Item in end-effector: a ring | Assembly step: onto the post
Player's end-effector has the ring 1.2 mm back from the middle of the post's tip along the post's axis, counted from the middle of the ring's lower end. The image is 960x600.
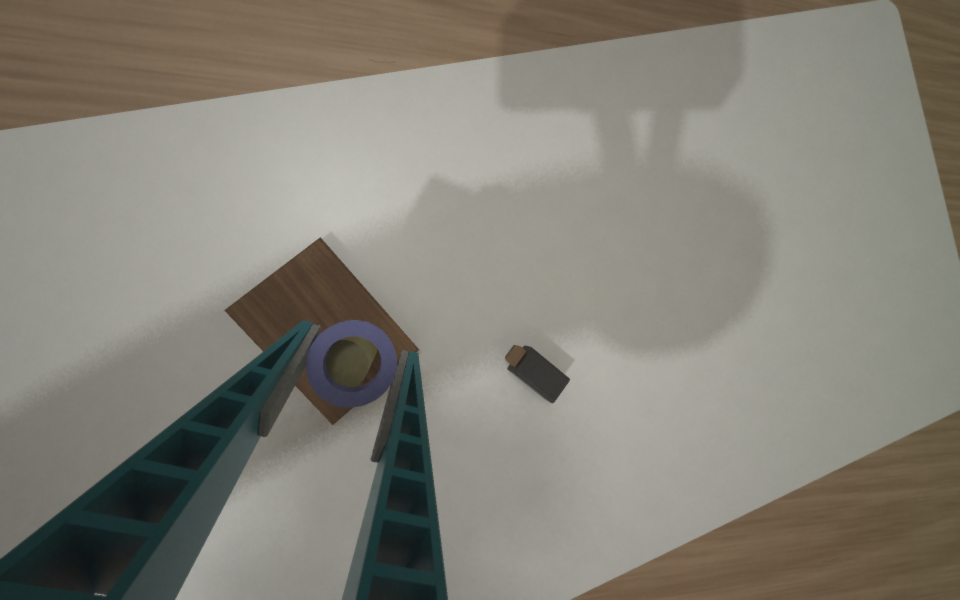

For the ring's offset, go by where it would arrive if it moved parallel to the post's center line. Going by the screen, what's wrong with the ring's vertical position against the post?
It's high
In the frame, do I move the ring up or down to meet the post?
down
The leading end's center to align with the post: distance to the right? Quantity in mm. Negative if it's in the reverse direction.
-2.9
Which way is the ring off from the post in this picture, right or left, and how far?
Right, 2.9 mm
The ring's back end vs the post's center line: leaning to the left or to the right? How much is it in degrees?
Right, 3°
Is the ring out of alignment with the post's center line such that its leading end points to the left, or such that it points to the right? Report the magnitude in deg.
Left, 3°
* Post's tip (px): (342, 365)
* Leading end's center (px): (353, 360)
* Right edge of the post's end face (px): (368, 364)
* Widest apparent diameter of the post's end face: 54 px
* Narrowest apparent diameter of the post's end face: 50 px
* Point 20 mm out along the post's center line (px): (329, 378)
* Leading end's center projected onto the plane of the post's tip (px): (354, 360)
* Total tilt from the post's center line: 3°
